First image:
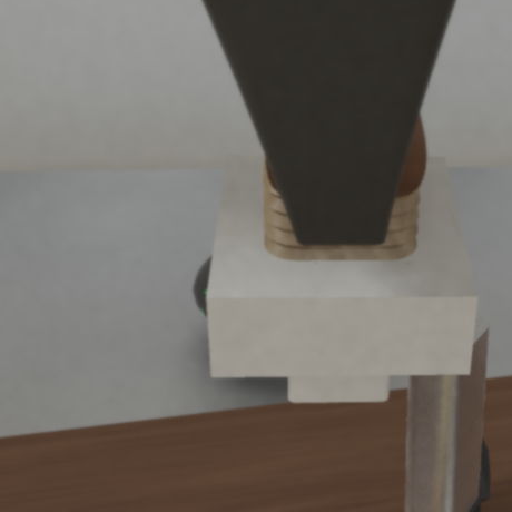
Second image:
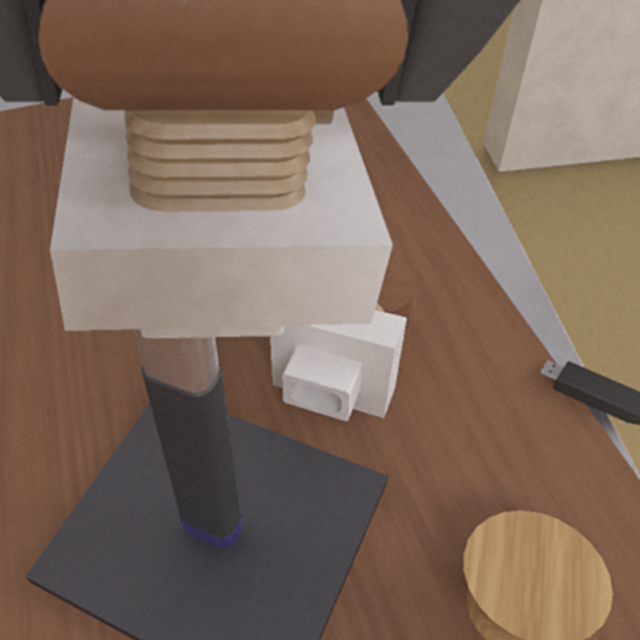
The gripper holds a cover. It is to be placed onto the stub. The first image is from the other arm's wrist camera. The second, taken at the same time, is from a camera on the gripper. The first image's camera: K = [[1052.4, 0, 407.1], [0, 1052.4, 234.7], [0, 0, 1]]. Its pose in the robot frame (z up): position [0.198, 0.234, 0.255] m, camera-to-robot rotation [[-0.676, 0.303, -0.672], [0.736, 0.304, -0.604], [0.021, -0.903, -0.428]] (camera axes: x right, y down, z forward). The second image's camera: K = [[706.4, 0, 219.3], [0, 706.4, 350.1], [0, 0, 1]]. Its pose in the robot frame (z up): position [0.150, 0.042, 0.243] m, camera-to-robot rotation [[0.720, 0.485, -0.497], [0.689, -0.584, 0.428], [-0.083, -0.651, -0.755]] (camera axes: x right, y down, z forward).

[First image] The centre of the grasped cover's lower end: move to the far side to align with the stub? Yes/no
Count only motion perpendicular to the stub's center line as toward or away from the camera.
yes
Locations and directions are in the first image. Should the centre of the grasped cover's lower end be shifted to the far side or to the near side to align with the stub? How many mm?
far side, 13.2 mm
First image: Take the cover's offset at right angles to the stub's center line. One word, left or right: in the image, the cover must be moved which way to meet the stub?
right
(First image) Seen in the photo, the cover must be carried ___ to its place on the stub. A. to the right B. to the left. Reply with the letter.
A
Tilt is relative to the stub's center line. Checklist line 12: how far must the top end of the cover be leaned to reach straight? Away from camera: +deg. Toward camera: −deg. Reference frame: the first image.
7°
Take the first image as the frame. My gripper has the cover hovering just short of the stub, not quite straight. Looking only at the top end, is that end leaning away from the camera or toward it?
Toward the camera.
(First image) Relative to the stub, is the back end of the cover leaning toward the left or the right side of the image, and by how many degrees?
Toward the right side, 2 degrees
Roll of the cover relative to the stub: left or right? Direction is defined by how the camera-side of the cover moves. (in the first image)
right
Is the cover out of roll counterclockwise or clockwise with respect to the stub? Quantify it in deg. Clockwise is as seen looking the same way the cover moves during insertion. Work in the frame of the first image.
counterclockwise, 32°
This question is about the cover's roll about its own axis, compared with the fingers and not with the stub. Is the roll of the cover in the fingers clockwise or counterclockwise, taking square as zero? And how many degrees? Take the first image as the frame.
counterclockwise, 4°
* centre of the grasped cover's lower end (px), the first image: [337, 357]
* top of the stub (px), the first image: [449, 333]
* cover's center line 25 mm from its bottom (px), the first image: [339, 251]
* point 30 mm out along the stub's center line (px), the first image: [455, 202]
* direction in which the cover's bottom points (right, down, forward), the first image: [-0.05, 0.85, 0.53]
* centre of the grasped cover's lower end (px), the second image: [210, 303]
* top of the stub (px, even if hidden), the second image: [155, 238]
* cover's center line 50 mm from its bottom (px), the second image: [218, 54]
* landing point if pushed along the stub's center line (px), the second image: [211, 309]
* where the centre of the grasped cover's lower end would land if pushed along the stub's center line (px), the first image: [337, 365]
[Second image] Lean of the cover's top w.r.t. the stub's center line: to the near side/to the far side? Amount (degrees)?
far side, 1°
